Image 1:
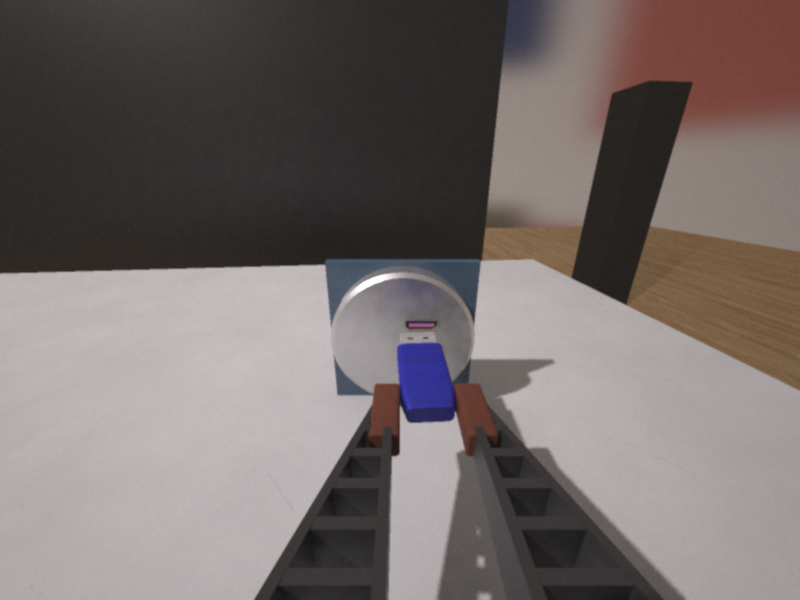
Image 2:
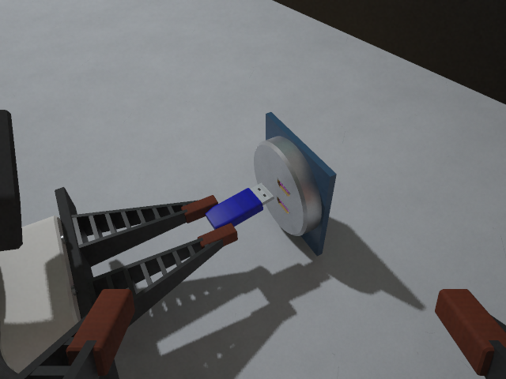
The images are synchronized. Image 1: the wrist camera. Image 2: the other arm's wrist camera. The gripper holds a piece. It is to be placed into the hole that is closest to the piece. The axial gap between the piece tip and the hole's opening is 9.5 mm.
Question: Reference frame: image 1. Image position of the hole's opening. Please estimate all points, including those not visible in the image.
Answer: (421, 325)
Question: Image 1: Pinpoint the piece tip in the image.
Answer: (416, 336)
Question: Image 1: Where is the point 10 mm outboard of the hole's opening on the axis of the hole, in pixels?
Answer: (423, 336)
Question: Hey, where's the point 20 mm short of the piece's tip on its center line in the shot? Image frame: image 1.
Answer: (422, 369)
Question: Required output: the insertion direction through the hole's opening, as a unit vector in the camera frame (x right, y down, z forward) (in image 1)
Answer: [0.00, -0.37, 0.93]
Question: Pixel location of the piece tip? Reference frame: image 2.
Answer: (268, 191)
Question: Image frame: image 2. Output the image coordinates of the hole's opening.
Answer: (283, 188)
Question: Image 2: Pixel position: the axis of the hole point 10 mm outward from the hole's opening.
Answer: (269, 194)
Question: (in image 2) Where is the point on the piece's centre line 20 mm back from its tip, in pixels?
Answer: (240, 207)
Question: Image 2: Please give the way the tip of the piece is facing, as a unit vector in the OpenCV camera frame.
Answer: [0.84, -0.47, 0.26]
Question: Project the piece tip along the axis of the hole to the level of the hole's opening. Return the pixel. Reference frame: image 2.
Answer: (281, 186)
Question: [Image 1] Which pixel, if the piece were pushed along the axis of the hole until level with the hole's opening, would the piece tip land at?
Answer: (415, 326)
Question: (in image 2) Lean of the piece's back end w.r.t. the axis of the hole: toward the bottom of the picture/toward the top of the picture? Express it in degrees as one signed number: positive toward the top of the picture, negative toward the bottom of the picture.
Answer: -7
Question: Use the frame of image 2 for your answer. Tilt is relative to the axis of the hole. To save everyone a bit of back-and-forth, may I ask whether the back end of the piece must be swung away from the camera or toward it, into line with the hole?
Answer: Toward
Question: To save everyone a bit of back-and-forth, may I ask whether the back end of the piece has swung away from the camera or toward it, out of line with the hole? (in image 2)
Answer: Away
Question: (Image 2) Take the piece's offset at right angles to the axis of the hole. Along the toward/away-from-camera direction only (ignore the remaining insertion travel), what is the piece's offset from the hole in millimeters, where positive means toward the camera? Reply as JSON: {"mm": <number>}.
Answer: {"mm": -1.9}
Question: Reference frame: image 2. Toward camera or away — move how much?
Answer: 1.9 mm toward the camera.
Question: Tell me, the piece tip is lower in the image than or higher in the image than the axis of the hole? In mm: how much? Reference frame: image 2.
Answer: 1.9 mm higher
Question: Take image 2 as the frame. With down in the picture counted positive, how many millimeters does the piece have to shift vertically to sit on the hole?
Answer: 1.9 mm
